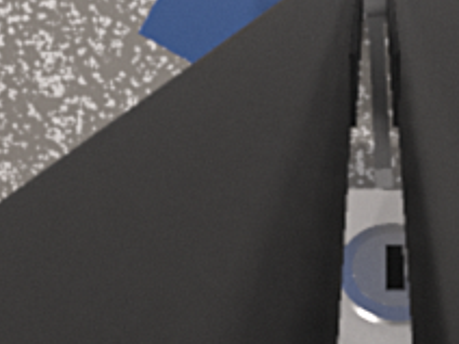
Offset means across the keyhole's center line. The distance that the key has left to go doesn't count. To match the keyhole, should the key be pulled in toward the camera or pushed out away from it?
Pushed out
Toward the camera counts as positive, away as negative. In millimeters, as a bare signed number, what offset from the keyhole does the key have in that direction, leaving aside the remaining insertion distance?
2.0
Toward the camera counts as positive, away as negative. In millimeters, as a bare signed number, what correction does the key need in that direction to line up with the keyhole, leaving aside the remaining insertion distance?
-2.0
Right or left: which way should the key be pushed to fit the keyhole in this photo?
It should be pushed to the right.
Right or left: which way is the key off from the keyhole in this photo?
It's off to the left.
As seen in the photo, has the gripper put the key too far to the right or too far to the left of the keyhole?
It has put it too far to the left.
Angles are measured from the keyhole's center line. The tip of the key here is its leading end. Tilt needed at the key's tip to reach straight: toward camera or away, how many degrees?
Away, 30°
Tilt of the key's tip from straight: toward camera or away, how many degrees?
Toward, 30°
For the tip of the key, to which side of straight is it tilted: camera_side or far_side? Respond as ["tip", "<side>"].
["tip", "camera_side"]
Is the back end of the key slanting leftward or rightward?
It slants leftward.
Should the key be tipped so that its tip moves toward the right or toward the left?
Its tip should move toward the left.
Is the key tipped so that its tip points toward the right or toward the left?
Its tip points toward the right.
